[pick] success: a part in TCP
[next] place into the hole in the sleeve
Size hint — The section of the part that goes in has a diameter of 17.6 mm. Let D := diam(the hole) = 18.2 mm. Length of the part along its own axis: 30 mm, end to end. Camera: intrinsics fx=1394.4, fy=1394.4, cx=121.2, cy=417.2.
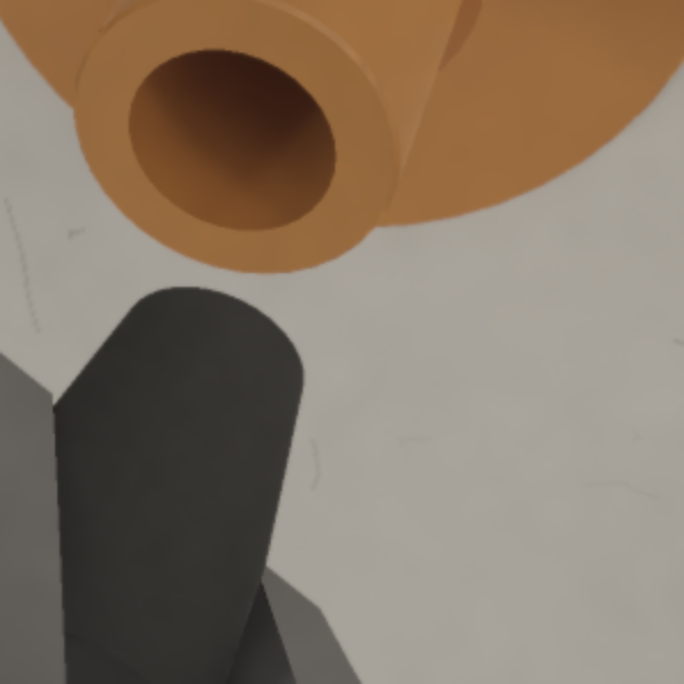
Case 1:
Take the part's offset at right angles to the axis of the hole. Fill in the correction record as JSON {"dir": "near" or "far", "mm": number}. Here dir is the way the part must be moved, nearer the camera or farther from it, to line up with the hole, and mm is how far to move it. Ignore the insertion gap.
{"dir": "far", "mm": 2}

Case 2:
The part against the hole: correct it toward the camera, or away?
away

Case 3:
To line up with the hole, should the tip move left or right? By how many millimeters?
Left, 6 mm

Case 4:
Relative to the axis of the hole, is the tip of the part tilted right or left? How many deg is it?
Right, 1 degree

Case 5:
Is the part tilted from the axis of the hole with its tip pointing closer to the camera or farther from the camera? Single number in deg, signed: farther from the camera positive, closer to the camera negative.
-2

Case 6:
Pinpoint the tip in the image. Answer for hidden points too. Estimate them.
(211,359)

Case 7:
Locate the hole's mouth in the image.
(230,144)

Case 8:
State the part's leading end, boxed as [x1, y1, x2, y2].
[123, 286, 304, 426]

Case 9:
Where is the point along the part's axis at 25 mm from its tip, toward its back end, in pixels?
(78,642)

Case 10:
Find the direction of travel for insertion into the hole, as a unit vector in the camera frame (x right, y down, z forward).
[0.33, -0.70, 0.63]

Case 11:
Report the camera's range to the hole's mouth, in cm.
12.0 cm

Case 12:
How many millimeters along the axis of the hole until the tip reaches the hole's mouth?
25 mm

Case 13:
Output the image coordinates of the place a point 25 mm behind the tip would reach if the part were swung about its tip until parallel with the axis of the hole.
(90,639)

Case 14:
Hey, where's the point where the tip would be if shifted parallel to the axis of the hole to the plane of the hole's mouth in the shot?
(301,153)
